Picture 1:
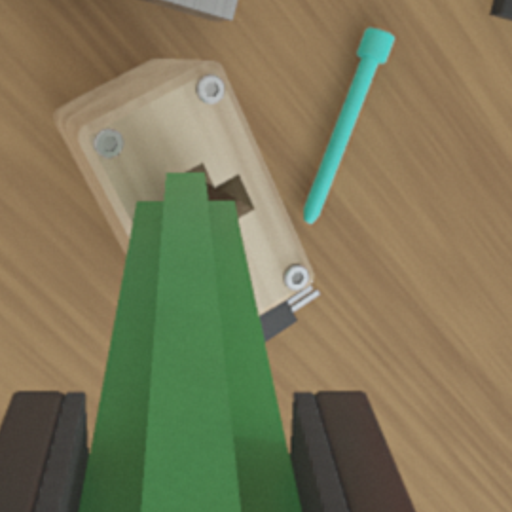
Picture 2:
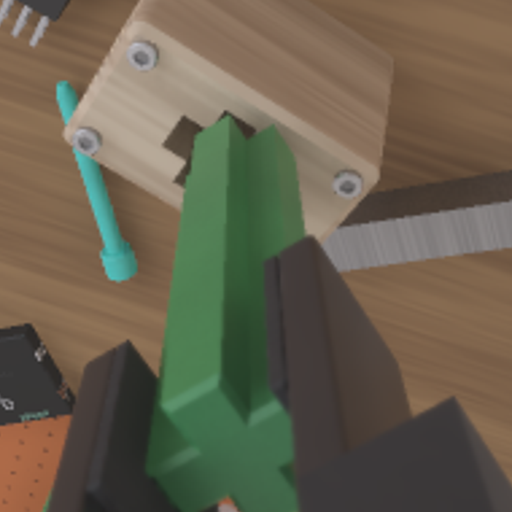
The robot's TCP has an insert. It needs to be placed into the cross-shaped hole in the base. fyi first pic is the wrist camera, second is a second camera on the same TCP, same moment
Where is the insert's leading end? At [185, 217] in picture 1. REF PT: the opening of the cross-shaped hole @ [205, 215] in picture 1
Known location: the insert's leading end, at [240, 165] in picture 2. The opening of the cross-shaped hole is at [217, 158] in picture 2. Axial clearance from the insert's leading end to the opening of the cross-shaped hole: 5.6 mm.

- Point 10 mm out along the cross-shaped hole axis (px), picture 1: [219, 224]
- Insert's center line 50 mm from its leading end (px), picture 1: [186, 327]
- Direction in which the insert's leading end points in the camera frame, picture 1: [0.01, -0.32, 0.95]
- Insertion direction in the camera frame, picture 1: [-0.27, -0.20, 0.94]
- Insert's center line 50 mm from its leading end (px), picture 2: [240, 260]
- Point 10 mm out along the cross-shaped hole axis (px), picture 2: [208, 184]
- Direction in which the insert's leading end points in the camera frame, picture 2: [0.00, -0.35, 0.94]
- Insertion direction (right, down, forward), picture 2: [0.17, -0.56, 0.81]
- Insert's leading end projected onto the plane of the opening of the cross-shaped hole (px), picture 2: [244, 150]
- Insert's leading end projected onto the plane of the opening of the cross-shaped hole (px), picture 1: [178, 212]

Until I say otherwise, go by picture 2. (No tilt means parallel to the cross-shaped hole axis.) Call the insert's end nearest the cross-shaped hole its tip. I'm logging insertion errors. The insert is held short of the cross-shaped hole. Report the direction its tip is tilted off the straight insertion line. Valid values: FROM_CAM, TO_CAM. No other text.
FROM_CAM

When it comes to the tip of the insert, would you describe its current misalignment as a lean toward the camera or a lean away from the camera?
Away

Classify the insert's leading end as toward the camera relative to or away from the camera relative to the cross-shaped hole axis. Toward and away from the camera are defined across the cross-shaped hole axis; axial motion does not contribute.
Toward

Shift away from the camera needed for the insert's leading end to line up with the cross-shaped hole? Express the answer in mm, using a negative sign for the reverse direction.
4

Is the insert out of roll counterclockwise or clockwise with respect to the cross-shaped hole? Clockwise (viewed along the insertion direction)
Clockwise

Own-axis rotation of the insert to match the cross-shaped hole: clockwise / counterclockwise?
Counterclockwise

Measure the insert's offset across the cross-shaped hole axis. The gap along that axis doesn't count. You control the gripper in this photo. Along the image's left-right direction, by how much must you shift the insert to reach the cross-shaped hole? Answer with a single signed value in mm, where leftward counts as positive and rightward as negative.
+5 mm

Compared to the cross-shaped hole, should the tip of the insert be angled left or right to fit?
Right.

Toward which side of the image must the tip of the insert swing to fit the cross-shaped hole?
Right
